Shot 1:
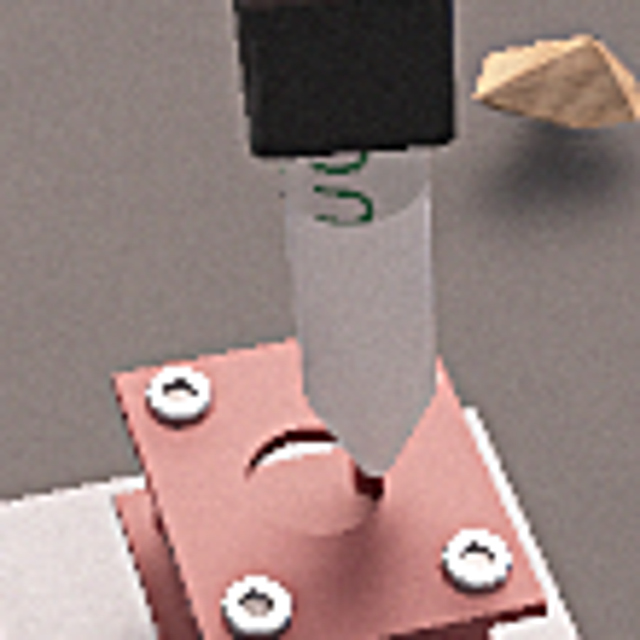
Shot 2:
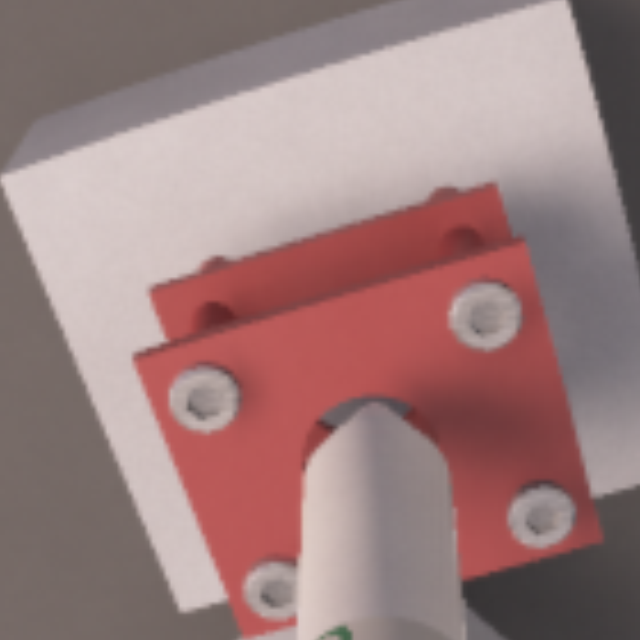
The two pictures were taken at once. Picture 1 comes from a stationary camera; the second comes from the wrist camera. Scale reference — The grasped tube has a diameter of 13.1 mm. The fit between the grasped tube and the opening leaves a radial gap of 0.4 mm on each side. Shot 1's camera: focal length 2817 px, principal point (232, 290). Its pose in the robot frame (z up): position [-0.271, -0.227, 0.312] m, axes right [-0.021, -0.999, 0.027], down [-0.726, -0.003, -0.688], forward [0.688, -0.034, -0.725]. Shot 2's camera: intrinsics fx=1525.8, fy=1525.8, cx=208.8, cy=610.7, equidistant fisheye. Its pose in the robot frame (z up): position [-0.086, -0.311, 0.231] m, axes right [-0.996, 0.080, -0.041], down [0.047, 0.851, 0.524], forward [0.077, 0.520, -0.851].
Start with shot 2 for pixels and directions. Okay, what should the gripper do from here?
Tilt the grasped tube's tail end 2.9° right and 6.2° to the near side, pivoting on its leading end. Shift the grasped tube 0.8 mm left and 5.8 mm to the far side. Then slide it straight in.
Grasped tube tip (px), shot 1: (376, 464)
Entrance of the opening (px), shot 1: (316, 480)
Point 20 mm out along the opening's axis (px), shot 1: (326, 345)
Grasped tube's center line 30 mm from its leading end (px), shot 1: (359, 245)
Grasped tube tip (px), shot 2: (375, 417)
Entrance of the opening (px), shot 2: (371, 459)
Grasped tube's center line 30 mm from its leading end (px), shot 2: (380, 612)
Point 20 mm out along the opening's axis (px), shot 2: (383, 560)
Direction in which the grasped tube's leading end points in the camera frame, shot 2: [0.07, -0.62, 0.78]
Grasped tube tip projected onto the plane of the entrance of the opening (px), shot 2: (373, 405)
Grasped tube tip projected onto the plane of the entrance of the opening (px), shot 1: (374, 482)
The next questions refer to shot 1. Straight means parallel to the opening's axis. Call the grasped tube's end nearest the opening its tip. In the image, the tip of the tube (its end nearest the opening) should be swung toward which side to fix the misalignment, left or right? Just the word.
left
